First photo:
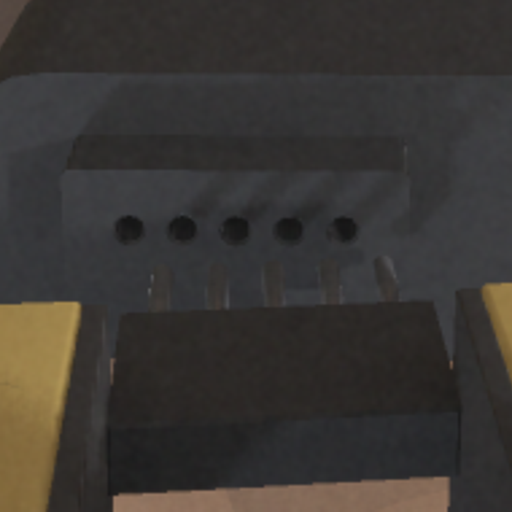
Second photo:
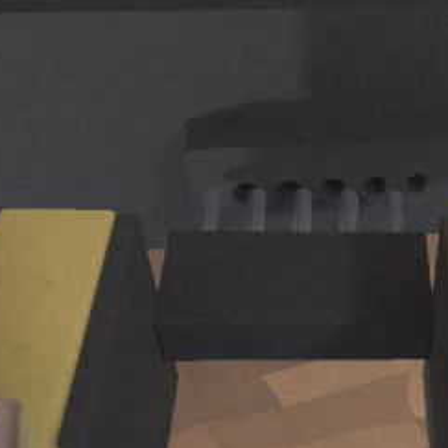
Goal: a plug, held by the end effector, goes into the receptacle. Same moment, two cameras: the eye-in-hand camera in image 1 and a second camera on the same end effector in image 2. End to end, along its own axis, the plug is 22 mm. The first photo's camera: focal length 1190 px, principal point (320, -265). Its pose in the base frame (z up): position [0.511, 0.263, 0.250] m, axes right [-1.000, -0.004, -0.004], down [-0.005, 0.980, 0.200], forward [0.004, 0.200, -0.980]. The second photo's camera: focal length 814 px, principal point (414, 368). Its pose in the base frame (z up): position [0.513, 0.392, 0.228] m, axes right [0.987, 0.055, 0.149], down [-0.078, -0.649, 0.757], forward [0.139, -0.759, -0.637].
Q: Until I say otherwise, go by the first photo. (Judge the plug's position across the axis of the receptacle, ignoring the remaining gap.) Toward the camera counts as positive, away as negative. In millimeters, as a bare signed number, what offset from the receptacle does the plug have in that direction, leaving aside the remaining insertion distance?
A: -1.5

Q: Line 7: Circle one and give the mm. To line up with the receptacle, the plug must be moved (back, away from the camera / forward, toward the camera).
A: Forward, toward the camera, 1.5 mm

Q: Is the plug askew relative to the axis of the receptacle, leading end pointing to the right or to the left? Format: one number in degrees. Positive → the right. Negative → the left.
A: -5

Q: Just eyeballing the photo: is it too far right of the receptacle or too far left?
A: It's too far right.

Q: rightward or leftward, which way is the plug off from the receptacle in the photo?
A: rightward

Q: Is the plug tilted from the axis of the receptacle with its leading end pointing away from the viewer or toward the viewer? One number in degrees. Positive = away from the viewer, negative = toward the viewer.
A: 2
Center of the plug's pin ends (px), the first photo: (273, 269)
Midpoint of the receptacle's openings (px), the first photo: (236, 230)
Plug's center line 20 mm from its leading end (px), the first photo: (284, 431)
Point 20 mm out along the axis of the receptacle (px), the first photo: (217, 385)
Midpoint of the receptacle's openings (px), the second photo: (332, 189)
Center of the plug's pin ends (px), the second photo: (302, 195)
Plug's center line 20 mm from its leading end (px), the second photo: (297, 325)
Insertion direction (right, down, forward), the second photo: [-0.15, -0.76, 0.64]
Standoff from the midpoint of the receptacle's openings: 3.3 mm
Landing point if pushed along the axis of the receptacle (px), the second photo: (301, 178)
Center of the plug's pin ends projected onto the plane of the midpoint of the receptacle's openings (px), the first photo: (274, 247)
